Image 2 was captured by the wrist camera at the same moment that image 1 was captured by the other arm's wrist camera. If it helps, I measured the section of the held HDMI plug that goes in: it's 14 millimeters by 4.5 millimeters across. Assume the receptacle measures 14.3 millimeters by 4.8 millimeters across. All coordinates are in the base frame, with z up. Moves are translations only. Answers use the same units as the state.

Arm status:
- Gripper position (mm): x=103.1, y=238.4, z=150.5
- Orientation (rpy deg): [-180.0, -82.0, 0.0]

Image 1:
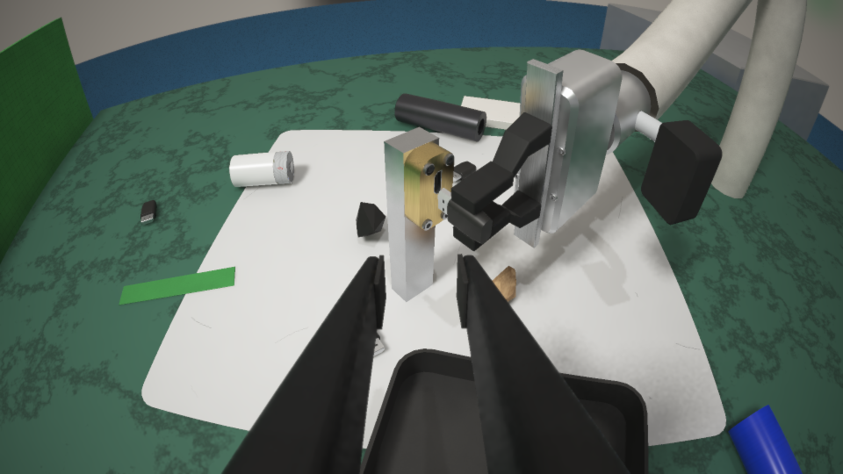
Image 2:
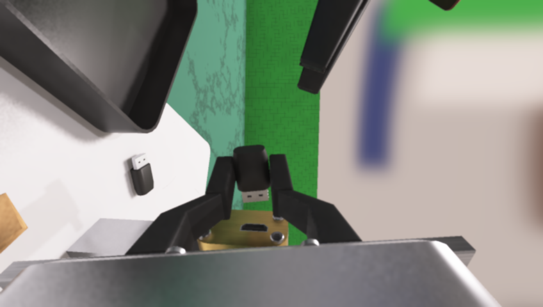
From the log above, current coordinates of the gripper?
x=103.1, y=238.4, z=150.5

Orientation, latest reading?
[-180.0, -82.0, 0.0]

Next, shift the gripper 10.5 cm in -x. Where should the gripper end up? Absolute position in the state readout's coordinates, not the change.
x=-1.9, y=238.4, z=150.5
